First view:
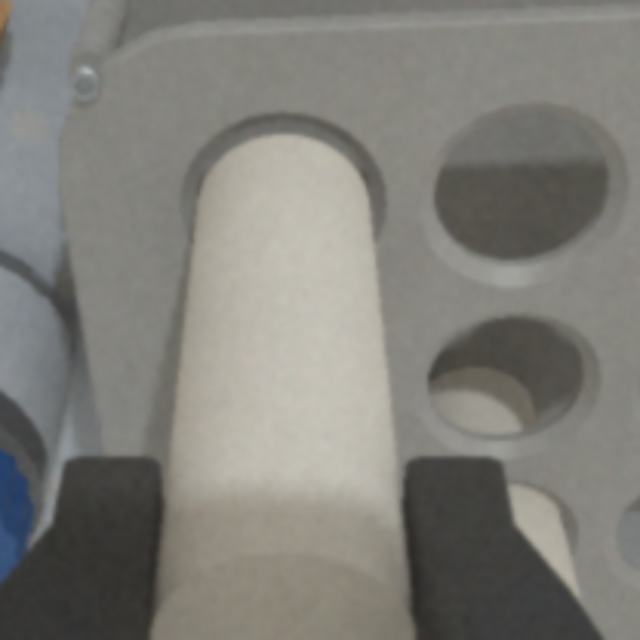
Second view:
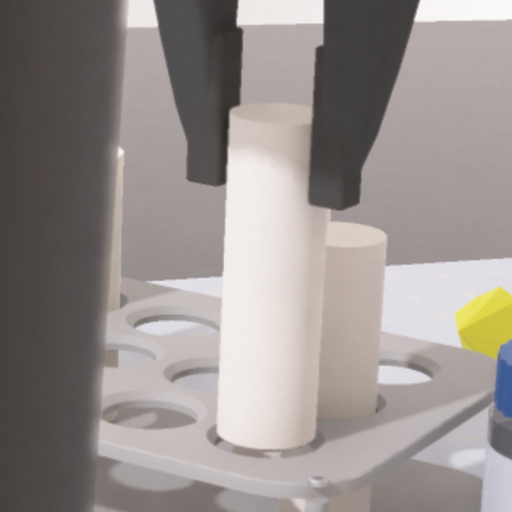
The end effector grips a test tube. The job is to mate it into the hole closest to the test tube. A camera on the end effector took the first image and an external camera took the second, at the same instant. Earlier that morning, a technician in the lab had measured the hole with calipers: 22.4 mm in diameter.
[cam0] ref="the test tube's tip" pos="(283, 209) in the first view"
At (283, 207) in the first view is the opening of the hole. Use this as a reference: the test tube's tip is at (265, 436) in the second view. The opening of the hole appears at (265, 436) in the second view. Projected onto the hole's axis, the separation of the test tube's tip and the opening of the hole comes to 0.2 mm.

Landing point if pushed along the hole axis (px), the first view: (283, 208)

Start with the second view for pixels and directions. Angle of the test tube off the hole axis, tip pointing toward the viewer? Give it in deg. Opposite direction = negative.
0.0

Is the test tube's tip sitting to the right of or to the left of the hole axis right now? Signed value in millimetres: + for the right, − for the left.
0
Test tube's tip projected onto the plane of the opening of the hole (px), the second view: (265, 436)
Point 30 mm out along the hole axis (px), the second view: (271, 308)
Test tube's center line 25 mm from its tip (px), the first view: (283, 319)
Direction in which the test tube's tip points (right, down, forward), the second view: [-0.05, 0.95, 0.31]
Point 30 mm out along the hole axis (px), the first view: (283, 343)
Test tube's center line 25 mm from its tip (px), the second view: (271, 329)
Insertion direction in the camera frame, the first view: [0.00, -0.62, 0.79]
